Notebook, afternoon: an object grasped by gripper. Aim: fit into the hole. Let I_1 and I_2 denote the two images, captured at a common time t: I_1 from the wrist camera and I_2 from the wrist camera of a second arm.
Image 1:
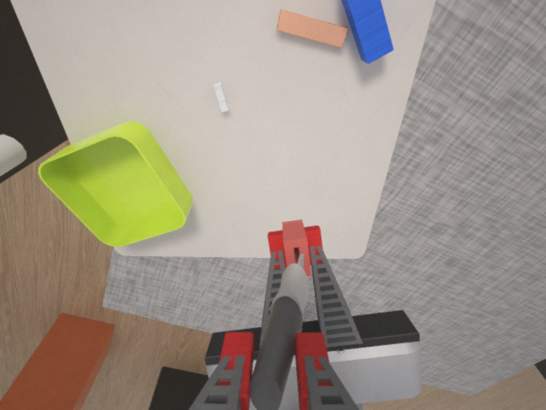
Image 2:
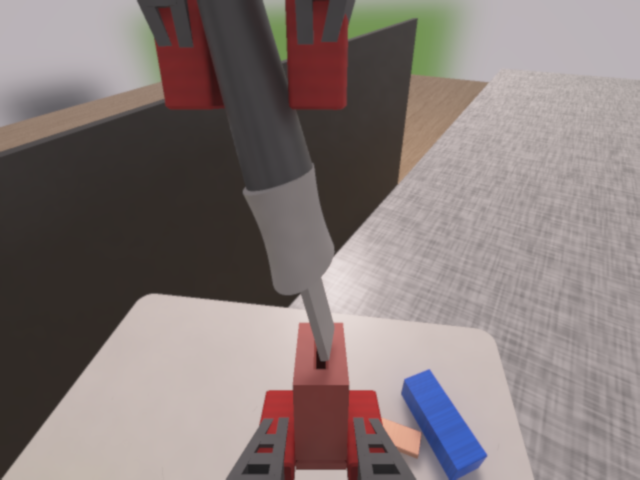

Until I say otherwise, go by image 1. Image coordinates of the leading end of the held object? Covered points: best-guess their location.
x=301, y=263
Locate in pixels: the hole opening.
x=297, y=258
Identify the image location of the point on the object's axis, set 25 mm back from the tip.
x=292, y=296
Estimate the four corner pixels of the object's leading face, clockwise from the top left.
x=300, y=253, x=303, y=253, x=303, y=272, x=299, y=272
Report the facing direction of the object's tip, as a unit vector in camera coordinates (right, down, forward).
[0.24, -0.31, 0.92]
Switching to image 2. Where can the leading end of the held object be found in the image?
x=328, y=343
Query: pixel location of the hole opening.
x=321, y=349
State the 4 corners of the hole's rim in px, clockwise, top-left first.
x=316, y=333, x=325, y=333, x=326, y=367, x=315, y=367
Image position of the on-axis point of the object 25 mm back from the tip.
x=299, y=239
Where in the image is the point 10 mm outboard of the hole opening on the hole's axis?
x=321, y=311
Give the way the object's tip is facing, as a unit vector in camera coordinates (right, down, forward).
[0.23, 0.91, 0.35]
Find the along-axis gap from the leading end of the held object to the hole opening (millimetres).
3
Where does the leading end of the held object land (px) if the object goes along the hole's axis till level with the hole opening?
x=328, y=353
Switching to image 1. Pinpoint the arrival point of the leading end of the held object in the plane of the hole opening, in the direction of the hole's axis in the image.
x=301, y=260
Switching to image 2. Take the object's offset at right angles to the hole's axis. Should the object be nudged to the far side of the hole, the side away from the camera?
Yes
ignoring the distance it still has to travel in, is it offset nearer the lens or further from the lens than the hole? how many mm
nearer the lens, 1 mm
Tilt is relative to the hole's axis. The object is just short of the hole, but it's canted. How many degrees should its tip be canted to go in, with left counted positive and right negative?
+13°
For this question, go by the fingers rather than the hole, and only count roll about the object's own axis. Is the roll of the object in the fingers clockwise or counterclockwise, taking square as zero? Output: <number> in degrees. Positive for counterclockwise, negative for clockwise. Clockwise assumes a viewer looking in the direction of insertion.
0
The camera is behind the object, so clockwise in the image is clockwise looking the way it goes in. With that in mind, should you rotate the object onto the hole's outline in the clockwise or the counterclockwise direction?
Rotate it in the counterclockwise direction.
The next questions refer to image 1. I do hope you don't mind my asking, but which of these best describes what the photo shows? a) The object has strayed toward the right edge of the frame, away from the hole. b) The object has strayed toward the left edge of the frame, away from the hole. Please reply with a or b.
a
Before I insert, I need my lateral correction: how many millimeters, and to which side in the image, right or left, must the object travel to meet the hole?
2 mm, left
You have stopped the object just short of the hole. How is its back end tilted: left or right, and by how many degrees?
Left, 13°
